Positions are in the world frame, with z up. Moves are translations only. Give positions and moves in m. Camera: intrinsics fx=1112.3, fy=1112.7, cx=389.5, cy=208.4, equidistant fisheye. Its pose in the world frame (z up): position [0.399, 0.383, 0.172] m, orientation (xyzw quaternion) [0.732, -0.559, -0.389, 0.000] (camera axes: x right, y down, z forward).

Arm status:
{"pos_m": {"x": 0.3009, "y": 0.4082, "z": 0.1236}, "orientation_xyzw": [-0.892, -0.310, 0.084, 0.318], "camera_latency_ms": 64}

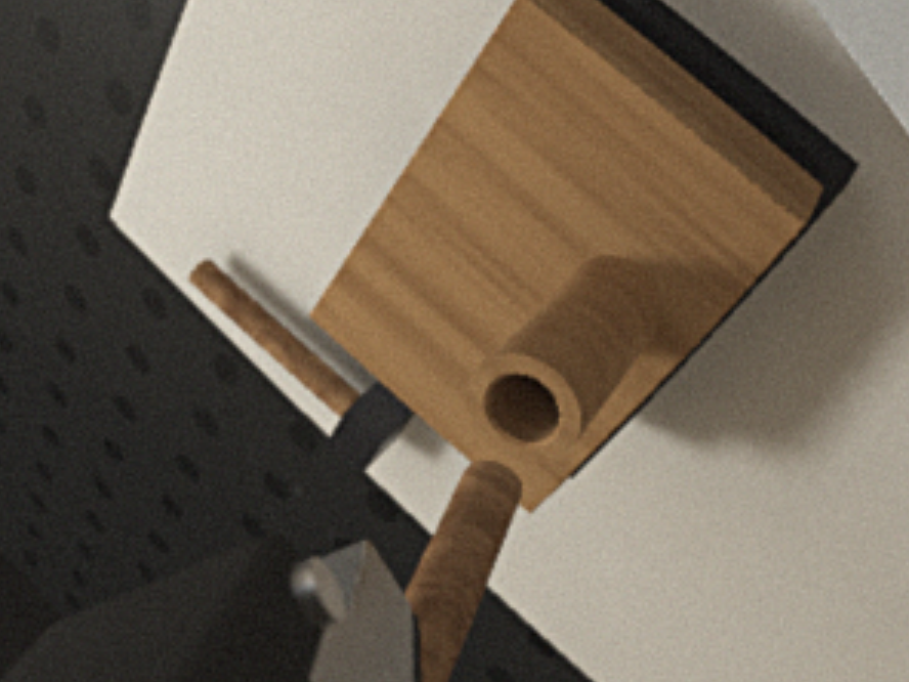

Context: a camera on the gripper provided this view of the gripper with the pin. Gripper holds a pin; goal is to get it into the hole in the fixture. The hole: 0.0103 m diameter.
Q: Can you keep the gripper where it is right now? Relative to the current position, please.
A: {"x": 0.0000, "y": 0.0000, "z": 0.0000}
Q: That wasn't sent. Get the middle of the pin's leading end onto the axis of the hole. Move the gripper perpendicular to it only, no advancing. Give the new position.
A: {"x": 0.3040, "y": 0.4106, "z": 0.1232}
